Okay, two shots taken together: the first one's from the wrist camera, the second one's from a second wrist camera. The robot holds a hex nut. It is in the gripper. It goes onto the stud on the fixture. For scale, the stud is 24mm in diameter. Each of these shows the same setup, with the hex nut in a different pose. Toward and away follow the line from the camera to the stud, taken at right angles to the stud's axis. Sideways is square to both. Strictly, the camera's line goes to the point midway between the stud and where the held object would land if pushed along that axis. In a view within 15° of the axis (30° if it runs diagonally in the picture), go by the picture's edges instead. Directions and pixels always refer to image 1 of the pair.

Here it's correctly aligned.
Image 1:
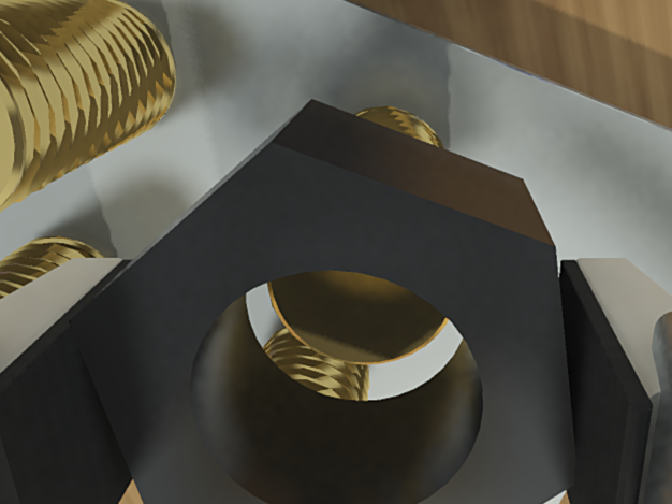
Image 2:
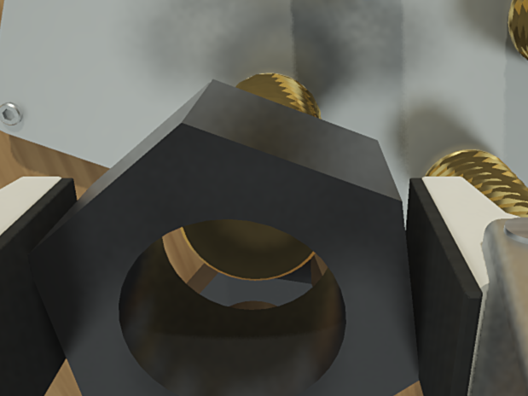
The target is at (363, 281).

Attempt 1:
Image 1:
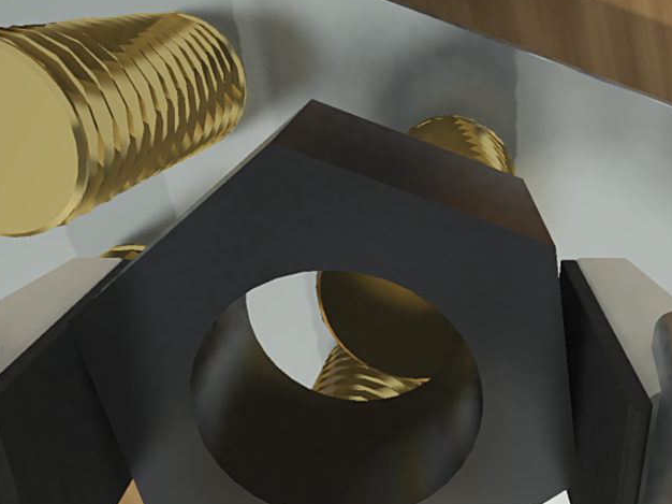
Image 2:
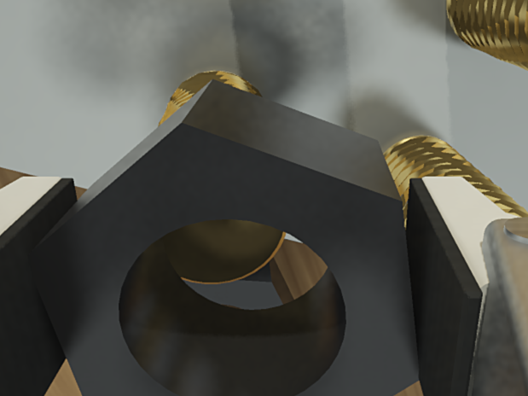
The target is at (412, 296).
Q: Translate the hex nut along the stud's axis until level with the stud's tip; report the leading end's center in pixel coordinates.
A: (366, 288)
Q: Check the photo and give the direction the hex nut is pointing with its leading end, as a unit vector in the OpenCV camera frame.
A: [0.00, -0.41, 0.91]

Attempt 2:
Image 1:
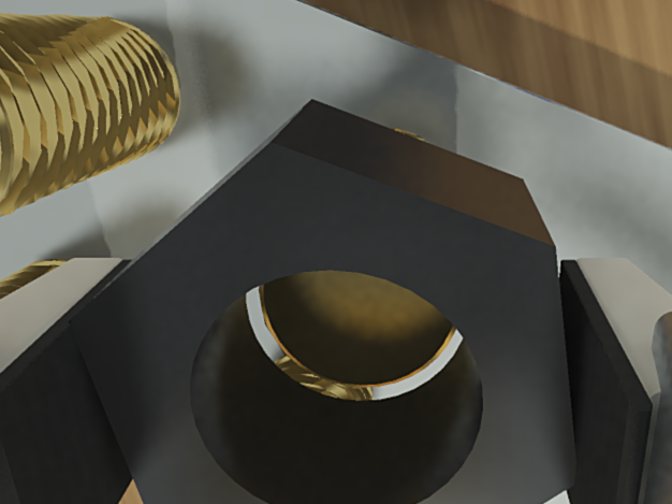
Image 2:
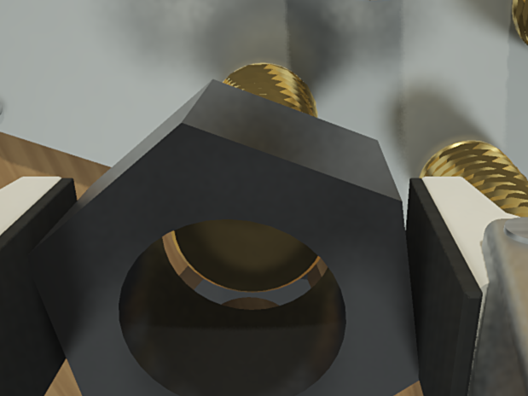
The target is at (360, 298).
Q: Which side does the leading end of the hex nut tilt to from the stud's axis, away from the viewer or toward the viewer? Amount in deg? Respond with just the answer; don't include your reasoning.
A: 3° toward
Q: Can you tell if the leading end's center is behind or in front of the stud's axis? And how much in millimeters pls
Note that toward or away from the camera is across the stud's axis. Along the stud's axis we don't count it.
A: 0.0 mm
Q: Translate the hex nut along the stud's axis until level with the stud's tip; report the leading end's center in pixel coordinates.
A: (360, 298)
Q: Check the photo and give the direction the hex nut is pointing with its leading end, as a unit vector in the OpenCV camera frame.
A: [0.00, -0.41, 0.91]

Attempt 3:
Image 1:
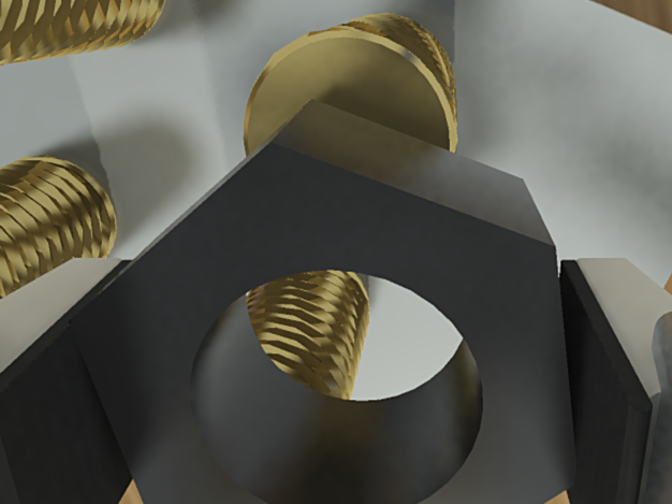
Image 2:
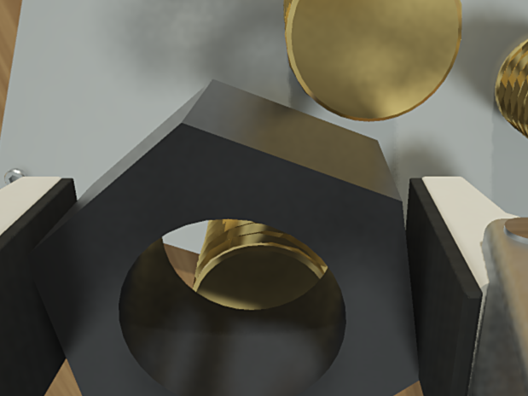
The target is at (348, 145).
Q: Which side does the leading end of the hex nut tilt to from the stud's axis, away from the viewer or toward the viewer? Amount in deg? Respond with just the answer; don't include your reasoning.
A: 0°
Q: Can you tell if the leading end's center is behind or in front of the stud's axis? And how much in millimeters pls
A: 14.5 mm behind
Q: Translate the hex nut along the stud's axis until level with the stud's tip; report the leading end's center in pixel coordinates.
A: (363, 285)
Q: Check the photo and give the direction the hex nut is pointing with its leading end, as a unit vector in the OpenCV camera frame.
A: [0.00, -0.41, 0.91]

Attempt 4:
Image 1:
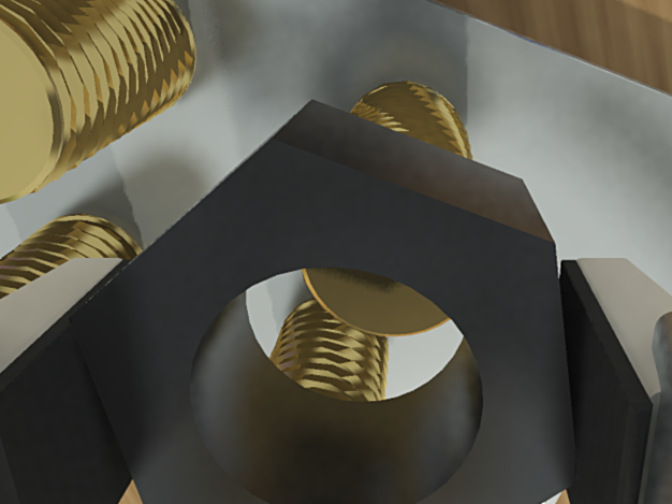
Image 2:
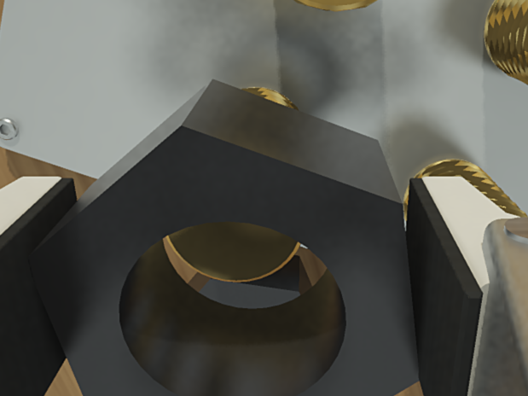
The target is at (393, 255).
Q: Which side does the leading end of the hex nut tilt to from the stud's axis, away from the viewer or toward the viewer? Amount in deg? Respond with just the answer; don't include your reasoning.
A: 3° away
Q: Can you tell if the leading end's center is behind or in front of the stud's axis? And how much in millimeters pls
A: 2.3 mm behind
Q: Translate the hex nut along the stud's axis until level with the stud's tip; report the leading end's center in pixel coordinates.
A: (365, 268)
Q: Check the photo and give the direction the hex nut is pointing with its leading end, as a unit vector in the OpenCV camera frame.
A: [0.00, -0.40, 0.92]

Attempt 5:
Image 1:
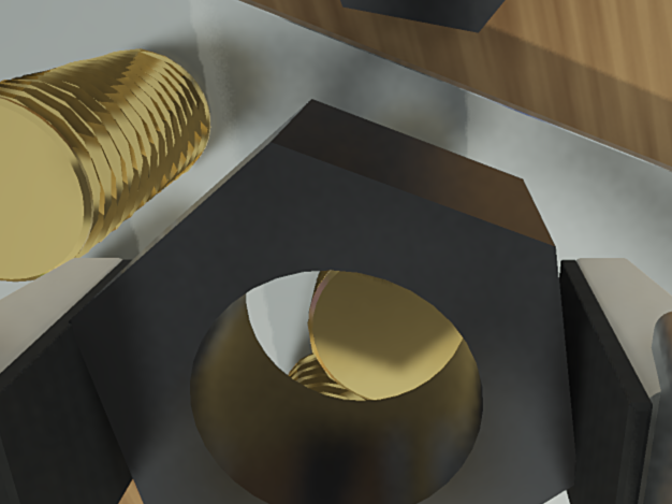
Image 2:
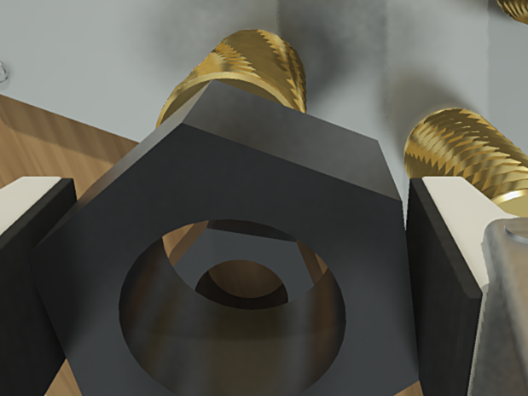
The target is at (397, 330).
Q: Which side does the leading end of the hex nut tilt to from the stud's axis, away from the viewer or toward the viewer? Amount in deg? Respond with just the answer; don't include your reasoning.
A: 0°
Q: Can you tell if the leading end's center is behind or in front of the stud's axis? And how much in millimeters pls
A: 8.2 mm in front
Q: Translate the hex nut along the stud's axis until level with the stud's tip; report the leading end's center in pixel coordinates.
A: (366, 266)
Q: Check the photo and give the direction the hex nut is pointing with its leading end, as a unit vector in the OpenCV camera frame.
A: [0.00, -0.41, 0.91]
